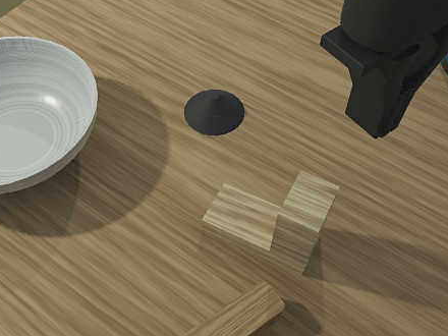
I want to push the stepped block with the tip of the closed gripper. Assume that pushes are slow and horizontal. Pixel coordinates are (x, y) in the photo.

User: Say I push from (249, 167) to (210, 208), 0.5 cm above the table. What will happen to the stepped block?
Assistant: It slides, and turns counterclockwise by about 30° (seen from above).
